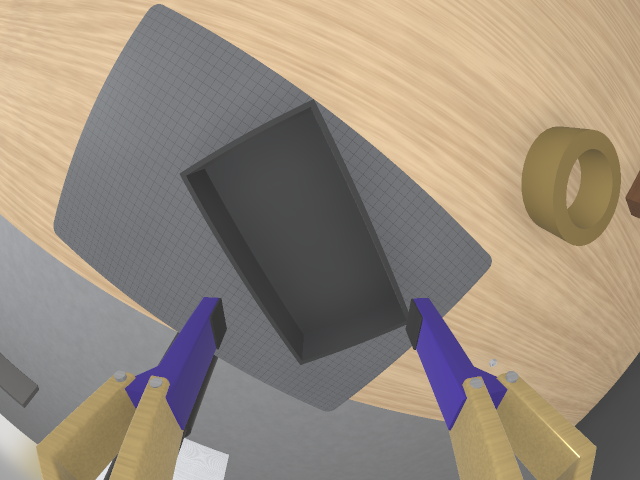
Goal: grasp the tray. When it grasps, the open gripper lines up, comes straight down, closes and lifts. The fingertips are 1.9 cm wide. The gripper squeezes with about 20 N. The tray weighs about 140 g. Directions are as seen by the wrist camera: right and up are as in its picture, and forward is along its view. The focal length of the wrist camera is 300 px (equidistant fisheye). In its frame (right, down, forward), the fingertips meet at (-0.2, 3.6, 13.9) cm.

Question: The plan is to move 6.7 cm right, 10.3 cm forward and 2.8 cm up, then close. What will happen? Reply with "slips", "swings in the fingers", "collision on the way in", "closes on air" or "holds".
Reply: holds

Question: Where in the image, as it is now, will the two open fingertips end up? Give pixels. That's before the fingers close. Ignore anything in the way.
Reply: (344, 249) and (447, 249)

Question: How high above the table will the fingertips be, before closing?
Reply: 1.9 cm

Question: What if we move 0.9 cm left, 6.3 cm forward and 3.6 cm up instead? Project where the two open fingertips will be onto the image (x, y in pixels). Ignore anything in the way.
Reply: (239, 240) and (370, 241)

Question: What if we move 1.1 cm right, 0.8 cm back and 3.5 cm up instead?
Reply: (239, 243) and (436, 243)
